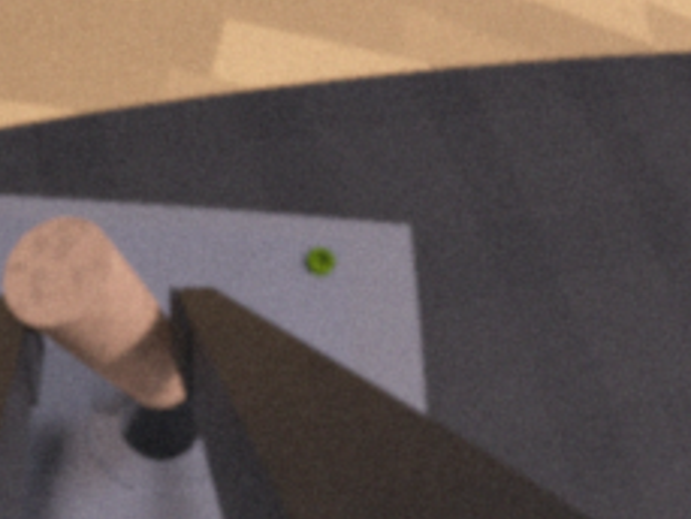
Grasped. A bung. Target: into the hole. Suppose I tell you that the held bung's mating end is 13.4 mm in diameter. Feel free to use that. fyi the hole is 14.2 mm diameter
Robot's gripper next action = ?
Tilt the bung's upper end 20.8 deg right and 5.8 deg farther from the camera, pivoting on its tip. Shift the bung 1 mm right and 5 mm closer to the camera. Then push it straight in.
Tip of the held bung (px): (161, 372)
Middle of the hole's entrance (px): (160, 420)
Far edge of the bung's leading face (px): (167, 337)
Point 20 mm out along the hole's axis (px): (169, 382)
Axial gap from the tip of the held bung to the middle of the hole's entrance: 10 mm
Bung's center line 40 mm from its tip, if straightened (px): (183, 255)
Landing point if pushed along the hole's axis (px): (158, 391)
